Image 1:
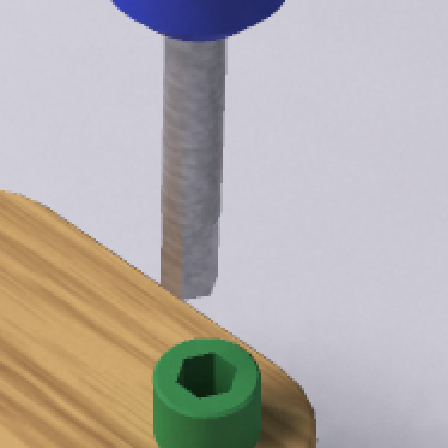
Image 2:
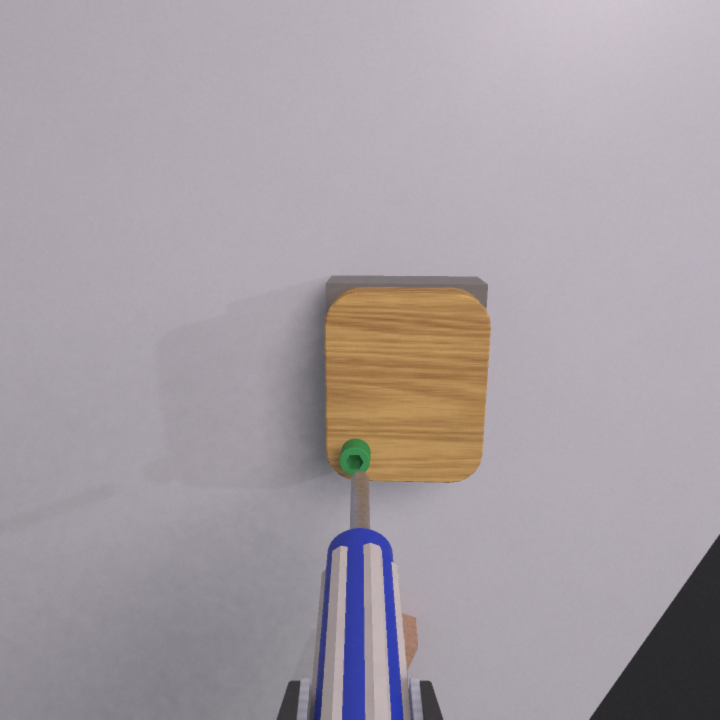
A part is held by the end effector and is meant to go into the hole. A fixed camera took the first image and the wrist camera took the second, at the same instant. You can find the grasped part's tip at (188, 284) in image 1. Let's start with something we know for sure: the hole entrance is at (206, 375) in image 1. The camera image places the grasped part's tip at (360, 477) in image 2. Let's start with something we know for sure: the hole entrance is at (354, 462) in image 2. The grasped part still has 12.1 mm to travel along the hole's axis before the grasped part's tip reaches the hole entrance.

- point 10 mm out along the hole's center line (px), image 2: (353, 474)
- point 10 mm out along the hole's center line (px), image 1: (206, 310)
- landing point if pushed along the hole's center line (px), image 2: (361, 462)
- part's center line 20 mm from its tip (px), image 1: (192, 134)

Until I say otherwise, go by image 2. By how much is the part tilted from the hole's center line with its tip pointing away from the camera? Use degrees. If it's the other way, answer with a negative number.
-5

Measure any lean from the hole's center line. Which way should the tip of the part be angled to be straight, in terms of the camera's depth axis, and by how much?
Away from the camera, 5°
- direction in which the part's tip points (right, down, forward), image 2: [0.00, -0.35, 0.94]
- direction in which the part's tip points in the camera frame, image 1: [-0.04, 0.78, 0.63]
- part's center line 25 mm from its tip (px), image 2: (360, 522)

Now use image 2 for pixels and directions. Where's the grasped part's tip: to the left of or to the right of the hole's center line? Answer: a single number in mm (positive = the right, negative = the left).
+2.6
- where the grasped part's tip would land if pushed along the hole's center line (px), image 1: (189, 362)

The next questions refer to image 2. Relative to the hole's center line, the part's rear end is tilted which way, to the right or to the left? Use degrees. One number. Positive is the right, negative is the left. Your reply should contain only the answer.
+3

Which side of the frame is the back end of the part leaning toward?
Right

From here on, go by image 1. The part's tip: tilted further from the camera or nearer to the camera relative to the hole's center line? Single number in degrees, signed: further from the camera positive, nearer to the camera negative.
-6

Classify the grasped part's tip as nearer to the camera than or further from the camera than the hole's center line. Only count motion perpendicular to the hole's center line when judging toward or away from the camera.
further

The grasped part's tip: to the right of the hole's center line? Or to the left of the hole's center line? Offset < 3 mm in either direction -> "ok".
ok

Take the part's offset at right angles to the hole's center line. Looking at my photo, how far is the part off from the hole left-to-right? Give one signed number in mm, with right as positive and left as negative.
-1.8 mm
